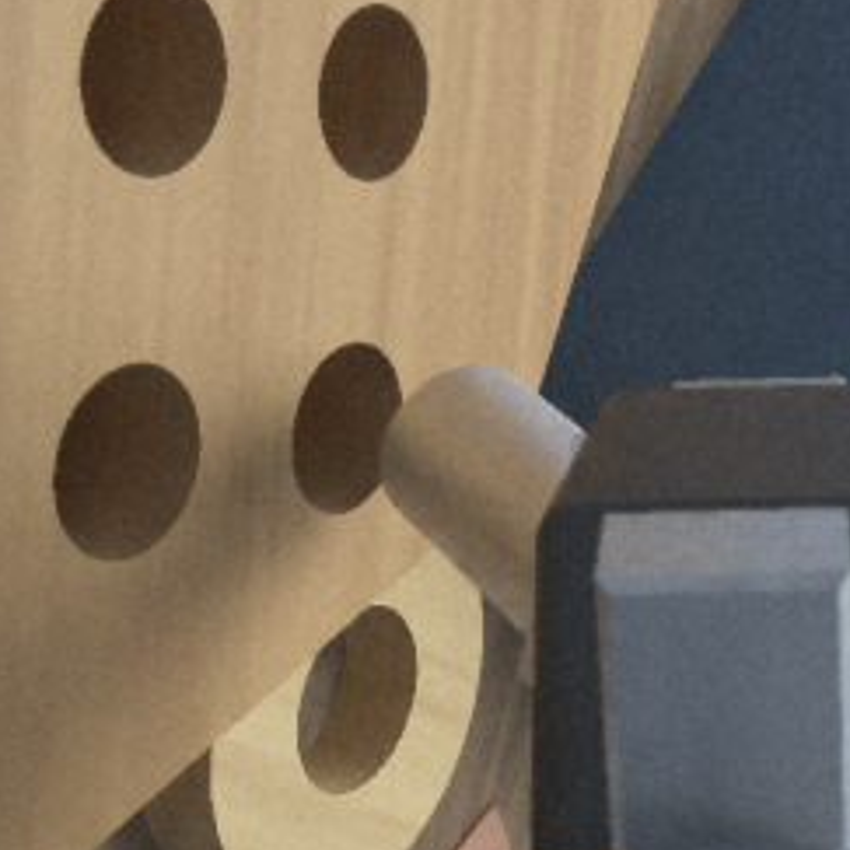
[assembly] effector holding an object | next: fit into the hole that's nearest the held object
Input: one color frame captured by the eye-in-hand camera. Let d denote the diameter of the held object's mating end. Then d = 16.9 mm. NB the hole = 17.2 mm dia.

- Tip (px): (459, 444)
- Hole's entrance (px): (348, 428)
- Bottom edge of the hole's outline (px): (330, 514)
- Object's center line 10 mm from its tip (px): (510, 490)
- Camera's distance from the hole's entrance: 20.5 cm
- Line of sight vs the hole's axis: 53°
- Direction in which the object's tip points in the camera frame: [-0.59, -0.38, 0.71]
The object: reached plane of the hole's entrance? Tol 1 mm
No
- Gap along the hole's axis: 12.3 mm
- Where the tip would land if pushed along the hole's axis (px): (356, 424)
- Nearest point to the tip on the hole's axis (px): (451, 448)
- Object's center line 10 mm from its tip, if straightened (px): (546, 461)
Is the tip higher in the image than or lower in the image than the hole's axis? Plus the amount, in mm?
0.5 mm higher
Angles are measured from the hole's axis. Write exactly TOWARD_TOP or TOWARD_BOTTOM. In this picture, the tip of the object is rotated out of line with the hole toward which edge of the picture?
TOWARD_TOP
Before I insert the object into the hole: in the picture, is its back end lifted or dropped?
Dropped
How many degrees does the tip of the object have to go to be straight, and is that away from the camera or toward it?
21°, toward the camera
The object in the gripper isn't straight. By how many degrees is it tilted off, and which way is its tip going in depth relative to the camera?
21°, tip away from the camera
